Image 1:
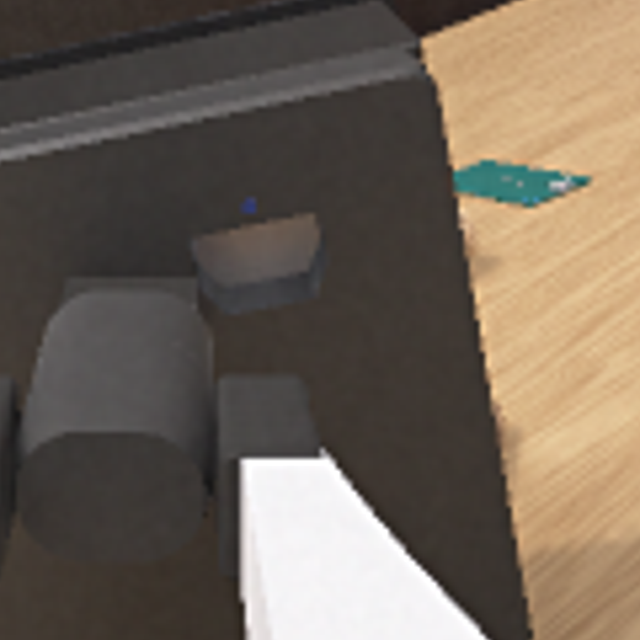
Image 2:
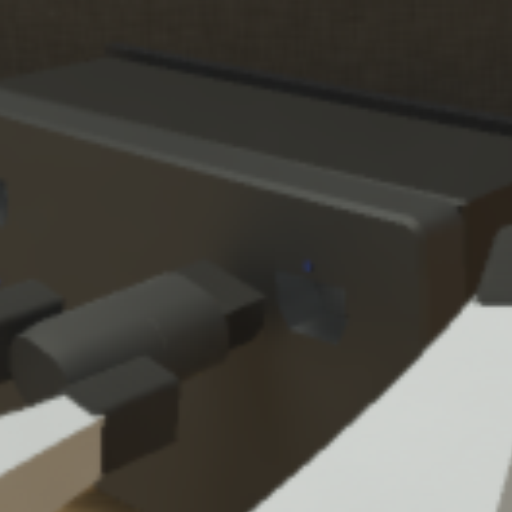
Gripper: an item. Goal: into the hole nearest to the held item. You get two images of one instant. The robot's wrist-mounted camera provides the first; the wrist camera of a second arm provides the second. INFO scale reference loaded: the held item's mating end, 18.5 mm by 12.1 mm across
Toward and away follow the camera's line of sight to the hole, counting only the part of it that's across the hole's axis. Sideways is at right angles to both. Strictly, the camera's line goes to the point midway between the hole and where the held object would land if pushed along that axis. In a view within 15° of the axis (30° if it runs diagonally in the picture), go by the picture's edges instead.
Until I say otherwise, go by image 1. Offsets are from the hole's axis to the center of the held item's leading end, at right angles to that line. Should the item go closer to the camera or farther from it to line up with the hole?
Closer
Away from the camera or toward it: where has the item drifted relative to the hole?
Away from it
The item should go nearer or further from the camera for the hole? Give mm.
Nearer, 5.8 mm.
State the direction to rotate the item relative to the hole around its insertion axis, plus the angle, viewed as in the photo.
counterclockwise, 12°
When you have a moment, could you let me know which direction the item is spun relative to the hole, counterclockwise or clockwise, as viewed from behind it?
Clockwise
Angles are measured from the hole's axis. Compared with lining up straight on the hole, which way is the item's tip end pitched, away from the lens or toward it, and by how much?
Toward the lens, 2°
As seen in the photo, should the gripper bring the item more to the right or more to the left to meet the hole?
It should bring it more to the right.
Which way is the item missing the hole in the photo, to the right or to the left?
It's missing it to the left.
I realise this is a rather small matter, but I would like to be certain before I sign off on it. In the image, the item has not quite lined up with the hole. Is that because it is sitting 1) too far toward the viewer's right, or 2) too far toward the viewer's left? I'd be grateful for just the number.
2
